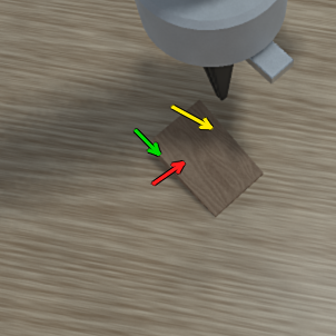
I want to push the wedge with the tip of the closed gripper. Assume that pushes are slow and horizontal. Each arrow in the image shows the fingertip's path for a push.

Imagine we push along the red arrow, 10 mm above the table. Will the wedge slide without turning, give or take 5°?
Yes.
